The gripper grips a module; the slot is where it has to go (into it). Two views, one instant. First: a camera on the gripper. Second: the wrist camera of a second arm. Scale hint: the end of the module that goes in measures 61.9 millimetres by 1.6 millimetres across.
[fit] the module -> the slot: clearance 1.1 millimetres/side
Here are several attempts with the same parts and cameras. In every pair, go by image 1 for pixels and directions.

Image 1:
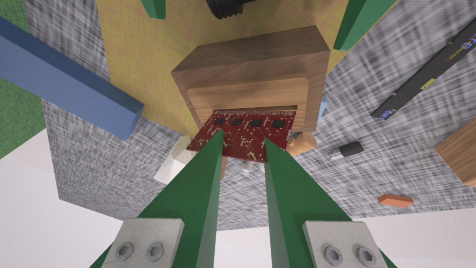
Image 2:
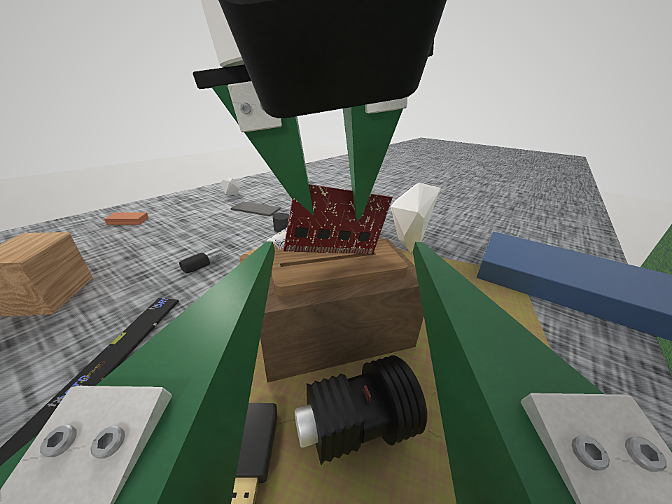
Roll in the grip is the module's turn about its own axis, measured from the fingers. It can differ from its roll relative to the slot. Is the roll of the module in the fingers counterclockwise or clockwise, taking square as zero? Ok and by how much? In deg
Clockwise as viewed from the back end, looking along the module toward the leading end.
17° counterclockwise
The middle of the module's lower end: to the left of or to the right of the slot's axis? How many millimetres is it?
0.9 mm left
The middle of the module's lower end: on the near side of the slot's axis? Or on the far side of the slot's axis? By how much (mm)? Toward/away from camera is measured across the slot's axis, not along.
3.3 mm to the near side
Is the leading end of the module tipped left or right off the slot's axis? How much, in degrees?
12° right

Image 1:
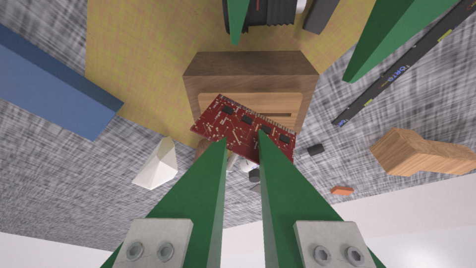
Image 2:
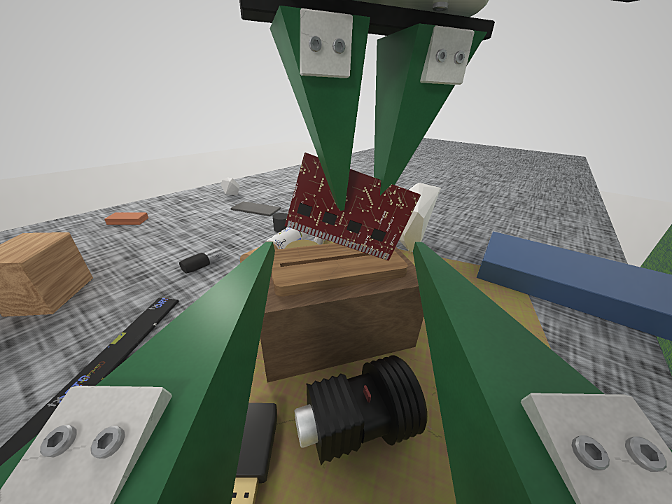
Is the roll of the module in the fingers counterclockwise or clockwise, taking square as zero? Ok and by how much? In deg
21° clockwise
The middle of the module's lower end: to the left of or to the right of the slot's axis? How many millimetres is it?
2.7 mm right
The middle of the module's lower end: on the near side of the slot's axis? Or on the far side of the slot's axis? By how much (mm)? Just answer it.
16.1 mm to the near side
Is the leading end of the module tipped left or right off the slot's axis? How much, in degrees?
17° right

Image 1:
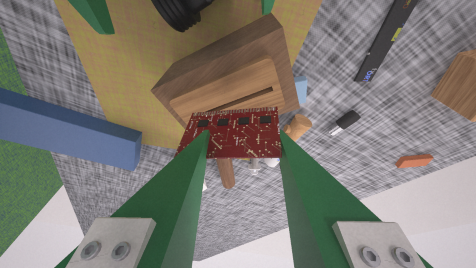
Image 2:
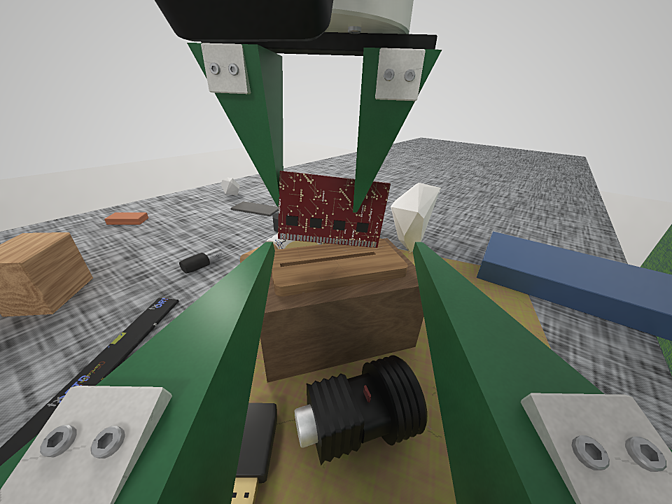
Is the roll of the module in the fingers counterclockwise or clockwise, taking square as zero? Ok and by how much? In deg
9° counterclockwise
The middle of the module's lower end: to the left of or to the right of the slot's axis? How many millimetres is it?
0.7 mm right
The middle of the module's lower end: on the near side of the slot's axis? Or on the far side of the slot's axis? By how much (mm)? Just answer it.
2.6 mm to the near side
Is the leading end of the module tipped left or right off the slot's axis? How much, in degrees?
4° right

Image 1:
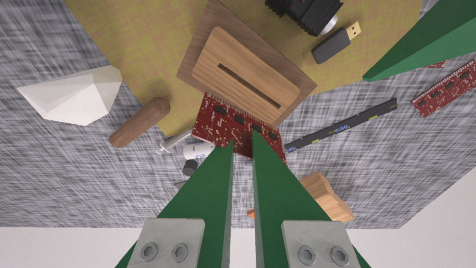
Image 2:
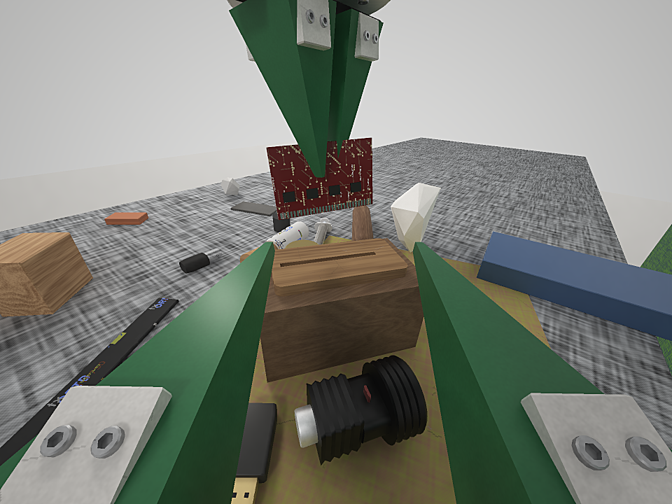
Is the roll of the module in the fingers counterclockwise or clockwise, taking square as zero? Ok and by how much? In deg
32° clockwise
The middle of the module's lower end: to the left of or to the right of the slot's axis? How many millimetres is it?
6.5 mm left
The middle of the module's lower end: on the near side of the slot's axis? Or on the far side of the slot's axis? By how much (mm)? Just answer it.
7.0 mm to the far side
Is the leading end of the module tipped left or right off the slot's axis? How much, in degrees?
1° right

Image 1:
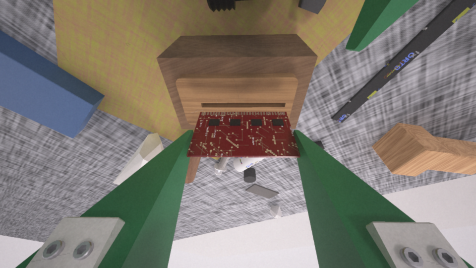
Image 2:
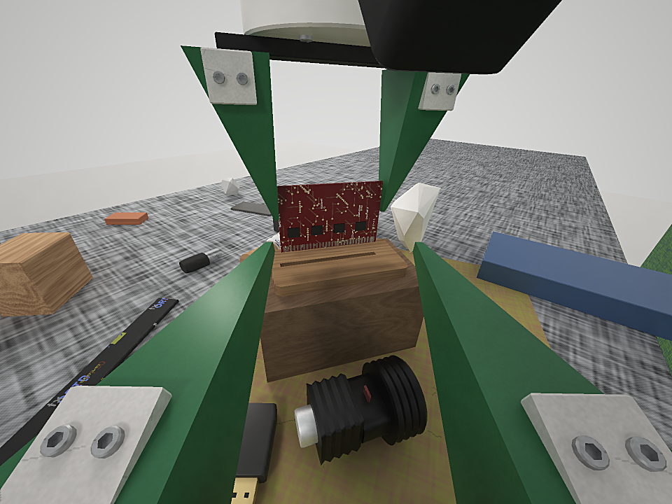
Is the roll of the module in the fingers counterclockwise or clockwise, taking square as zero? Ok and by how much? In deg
0°
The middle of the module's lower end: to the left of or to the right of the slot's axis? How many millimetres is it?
0.0 mm
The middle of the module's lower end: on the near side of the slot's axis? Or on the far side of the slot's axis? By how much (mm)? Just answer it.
0.0 mm
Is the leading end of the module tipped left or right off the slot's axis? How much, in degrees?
0°

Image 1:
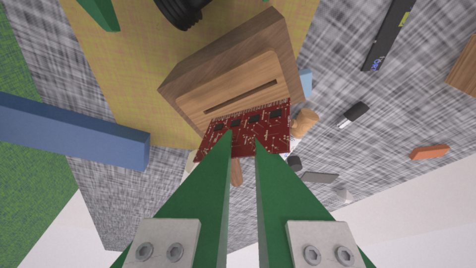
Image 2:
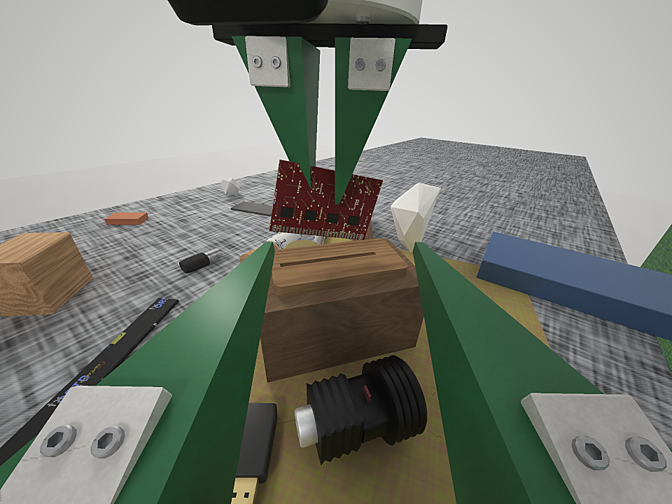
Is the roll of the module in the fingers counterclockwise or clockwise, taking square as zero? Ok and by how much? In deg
28° counterclockwise
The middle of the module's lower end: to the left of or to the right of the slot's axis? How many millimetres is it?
6.8 mm right
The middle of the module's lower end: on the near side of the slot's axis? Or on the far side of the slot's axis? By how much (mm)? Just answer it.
0.7 mm to the near side
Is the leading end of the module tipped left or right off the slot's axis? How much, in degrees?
11° right
